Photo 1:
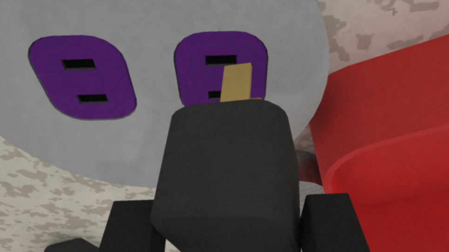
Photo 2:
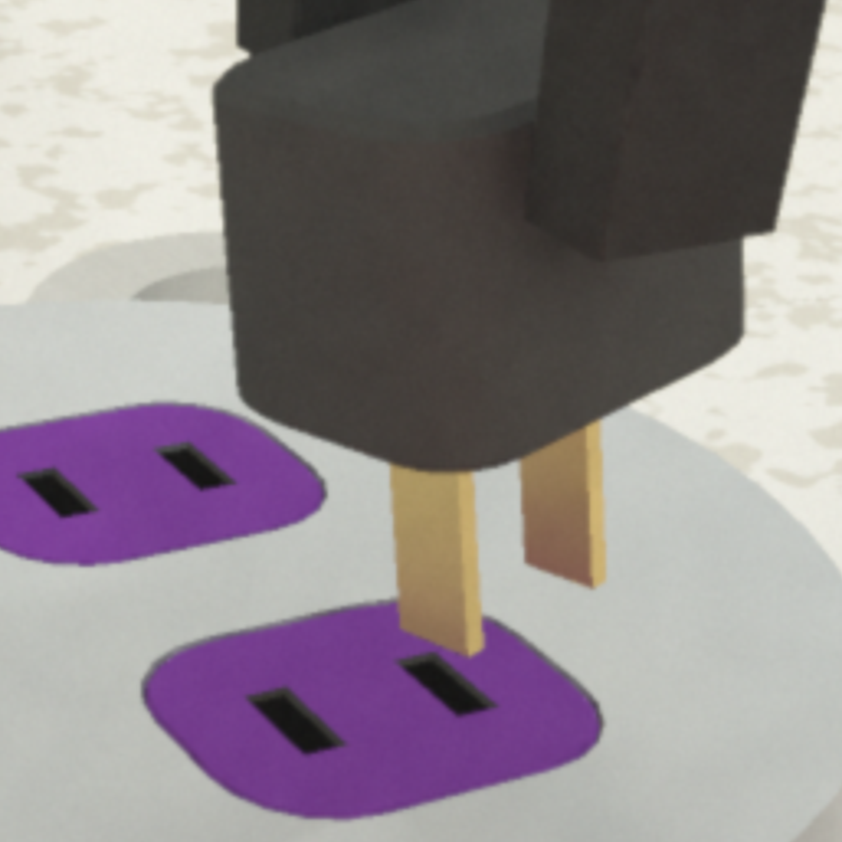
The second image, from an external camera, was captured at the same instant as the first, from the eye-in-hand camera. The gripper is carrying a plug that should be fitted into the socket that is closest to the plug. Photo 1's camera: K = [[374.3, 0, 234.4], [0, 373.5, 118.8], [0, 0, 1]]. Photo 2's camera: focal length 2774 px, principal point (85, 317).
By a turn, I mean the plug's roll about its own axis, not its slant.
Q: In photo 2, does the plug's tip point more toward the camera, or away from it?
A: away

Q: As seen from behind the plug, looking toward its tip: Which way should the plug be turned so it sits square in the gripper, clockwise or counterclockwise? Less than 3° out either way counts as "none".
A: clockwise

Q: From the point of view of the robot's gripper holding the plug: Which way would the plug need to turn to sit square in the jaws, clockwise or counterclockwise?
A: clockwise

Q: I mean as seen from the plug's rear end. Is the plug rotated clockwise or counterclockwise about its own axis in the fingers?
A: counterclockwise
